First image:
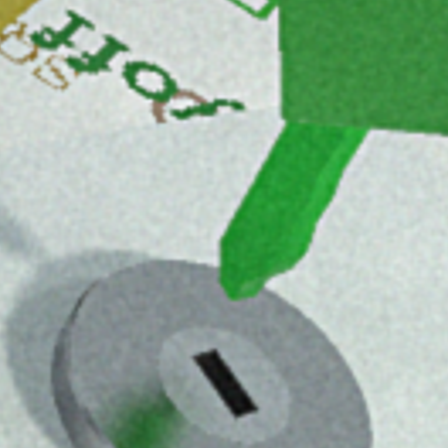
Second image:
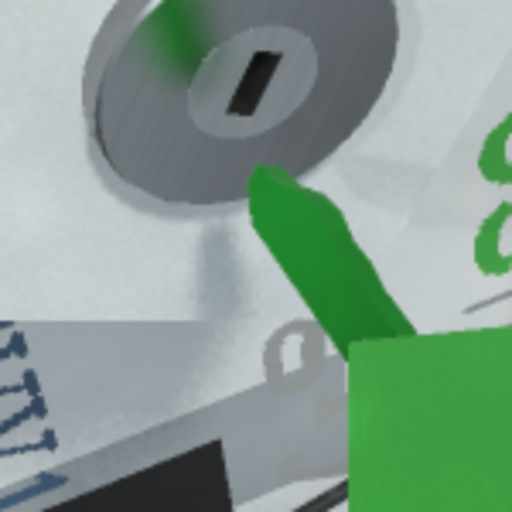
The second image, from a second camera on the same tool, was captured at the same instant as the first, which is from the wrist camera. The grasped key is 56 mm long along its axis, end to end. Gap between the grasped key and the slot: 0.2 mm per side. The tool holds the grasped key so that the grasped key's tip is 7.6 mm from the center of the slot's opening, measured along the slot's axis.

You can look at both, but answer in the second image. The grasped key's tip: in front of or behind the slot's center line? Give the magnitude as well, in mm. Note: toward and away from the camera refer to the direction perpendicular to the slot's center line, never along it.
behind, 3 mm
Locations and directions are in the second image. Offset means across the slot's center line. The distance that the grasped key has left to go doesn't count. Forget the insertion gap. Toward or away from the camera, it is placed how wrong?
Too far away from the camera
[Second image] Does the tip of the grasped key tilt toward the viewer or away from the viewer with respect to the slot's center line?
toward
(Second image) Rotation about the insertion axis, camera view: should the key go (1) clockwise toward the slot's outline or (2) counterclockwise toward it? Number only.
2
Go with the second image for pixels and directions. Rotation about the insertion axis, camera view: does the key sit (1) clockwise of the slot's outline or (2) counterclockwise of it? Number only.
1
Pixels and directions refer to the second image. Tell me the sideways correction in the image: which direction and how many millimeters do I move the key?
Right, 4 mm
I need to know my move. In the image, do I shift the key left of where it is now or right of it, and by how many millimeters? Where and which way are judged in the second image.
Right of it, 4 mm
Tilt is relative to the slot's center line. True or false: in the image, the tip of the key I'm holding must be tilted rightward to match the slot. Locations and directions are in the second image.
True
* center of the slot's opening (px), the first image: [225, 383]
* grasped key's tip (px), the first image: [237, 290]
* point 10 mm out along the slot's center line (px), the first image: [272, 308]
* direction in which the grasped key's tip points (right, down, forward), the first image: [-0.42, 0.74, 0.53]
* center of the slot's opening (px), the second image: [253, 83]
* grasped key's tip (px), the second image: [264, 174]
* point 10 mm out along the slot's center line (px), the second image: [299, 155]
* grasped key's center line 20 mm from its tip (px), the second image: [373, 327]
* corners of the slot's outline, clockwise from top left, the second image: [255, 49], [283, 53], [251, 116], [224, 113]
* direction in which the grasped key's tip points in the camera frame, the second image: [-0.51, -0.73, 0.45]
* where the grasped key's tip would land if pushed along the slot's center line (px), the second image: [231, 119]
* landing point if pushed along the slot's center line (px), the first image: [203, 346]
